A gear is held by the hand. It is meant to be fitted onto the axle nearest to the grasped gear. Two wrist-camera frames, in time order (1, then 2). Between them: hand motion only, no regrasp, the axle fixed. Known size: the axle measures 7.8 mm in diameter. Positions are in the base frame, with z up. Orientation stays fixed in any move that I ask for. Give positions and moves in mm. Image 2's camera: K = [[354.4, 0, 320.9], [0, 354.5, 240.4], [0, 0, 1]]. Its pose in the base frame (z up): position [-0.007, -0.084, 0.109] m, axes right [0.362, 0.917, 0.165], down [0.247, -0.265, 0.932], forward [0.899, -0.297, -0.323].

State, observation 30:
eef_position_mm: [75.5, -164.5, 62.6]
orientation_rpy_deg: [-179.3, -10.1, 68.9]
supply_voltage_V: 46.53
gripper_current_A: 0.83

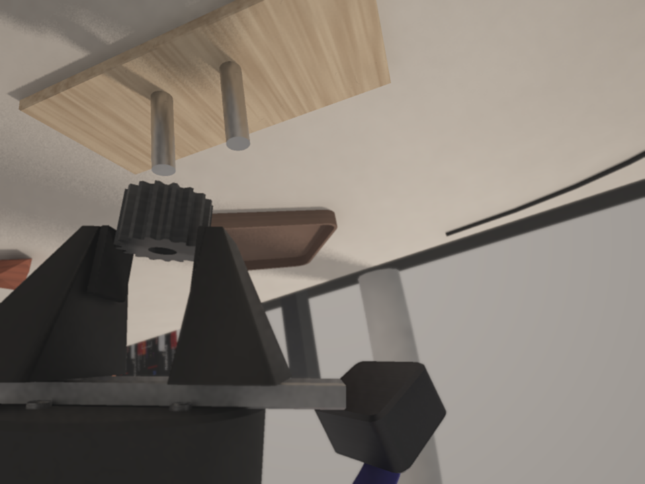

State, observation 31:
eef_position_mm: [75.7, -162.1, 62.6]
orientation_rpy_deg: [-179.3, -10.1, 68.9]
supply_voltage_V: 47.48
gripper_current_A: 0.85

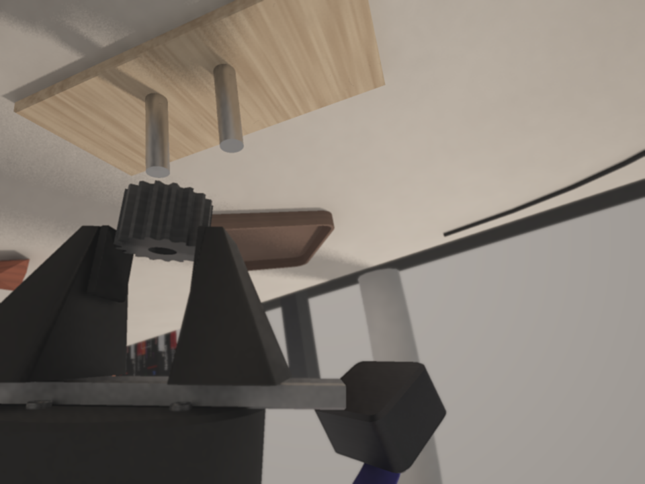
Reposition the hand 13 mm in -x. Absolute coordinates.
[62.7, -162.1, 62.6]

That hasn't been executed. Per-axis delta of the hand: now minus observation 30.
[0.2, 2.4, 0.0]
